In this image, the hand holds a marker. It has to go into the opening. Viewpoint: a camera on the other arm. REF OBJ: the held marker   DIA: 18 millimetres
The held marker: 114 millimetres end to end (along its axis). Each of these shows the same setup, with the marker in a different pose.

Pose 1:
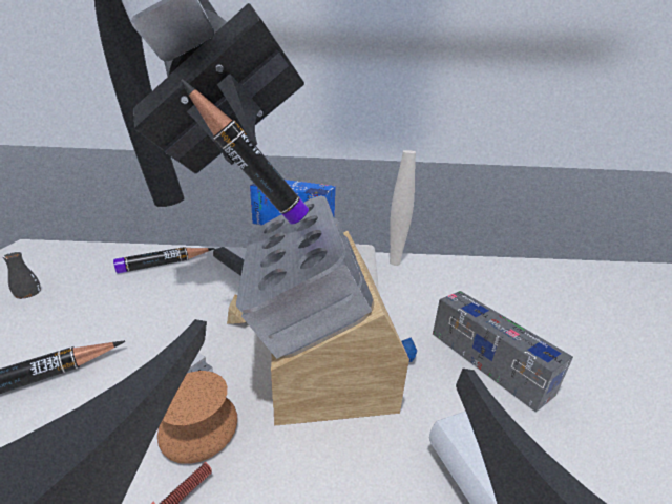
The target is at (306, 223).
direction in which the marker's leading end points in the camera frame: [0.58, 0.68, 0.46]
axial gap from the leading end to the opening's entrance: 7 mm

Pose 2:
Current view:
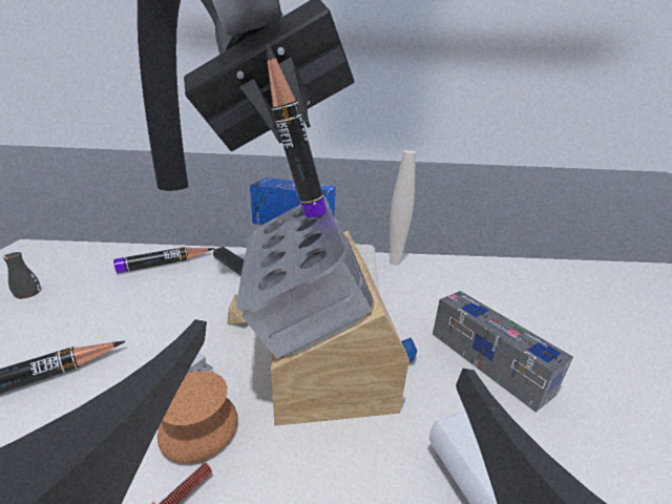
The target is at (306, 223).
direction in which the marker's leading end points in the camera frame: [0.23, 0.85, 0.47]
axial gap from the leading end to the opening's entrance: 2 mm

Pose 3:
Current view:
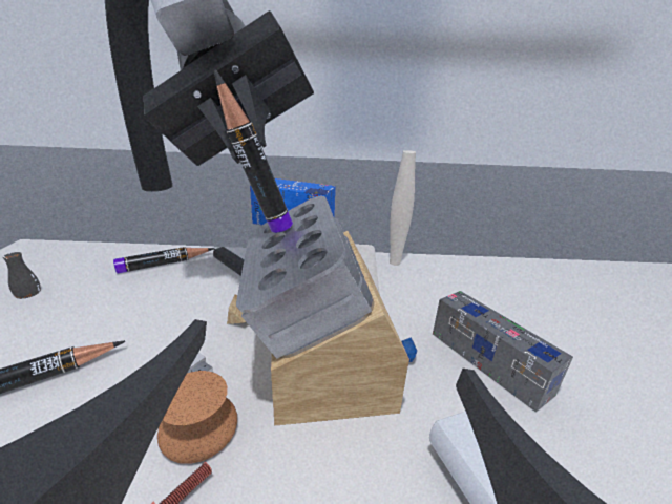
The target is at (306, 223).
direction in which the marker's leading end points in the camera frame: [0.30, 0.83, 0.46]
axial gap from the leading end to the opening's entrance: 3 mm

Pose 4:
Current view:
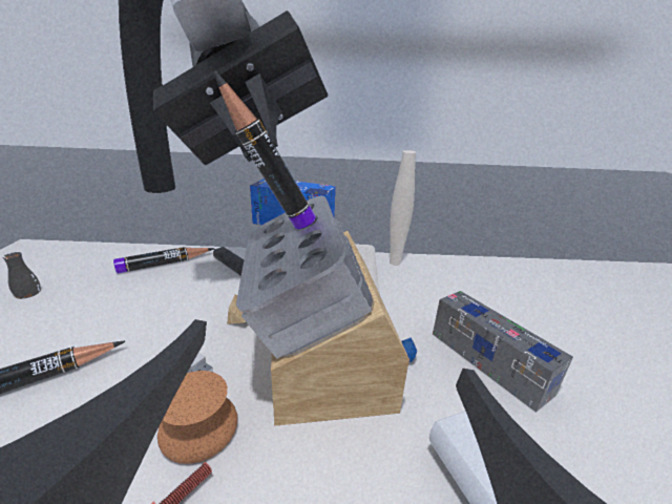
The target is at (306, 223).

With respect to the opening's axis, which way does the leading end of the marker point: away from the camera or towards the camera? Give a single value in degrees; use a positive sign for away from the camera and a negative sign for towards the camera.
0
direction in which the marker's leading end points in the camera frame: [0.45, 0.77, 0.46]
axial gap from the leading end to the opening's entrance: 0 mm

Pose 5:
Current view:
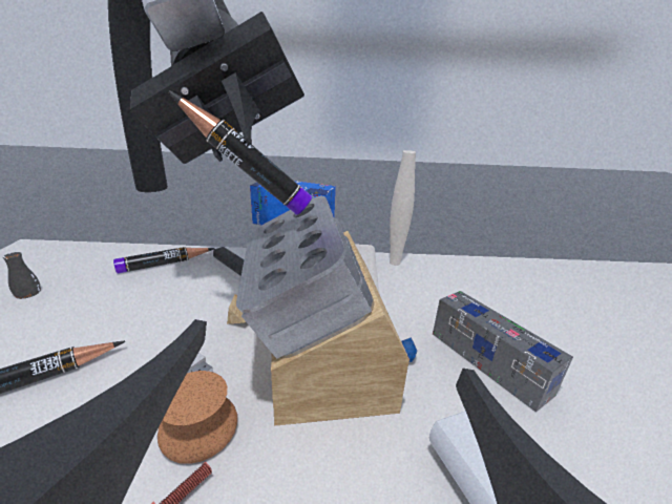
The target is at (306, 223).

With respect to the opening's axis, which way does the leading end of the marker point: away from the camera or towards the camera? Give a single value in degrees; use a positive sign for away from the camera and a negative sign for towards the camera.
-9
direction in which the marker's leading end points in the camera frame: [0.74, 0.61, 0.30]
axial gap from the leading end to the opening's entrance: 12 mm

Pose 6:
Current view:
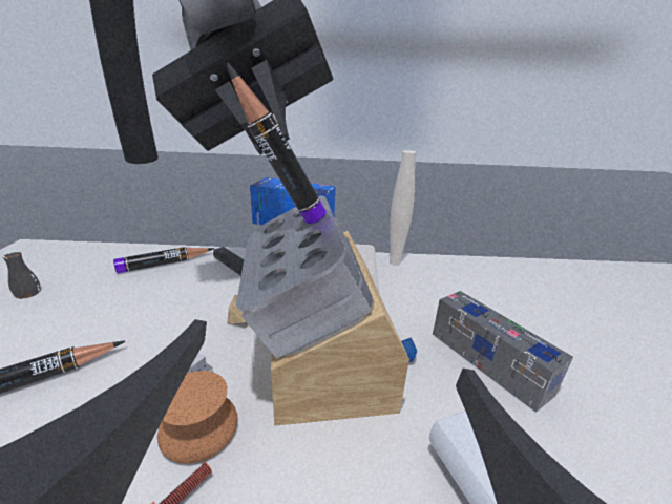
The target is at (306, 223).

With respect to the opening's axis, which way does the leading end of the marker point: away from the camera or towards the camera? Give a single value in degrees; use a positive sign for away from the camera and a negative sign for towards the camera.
0
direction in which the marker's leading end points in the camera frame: [0.45, 0.77, 0.46]
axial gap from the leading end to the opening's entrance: 0 mm
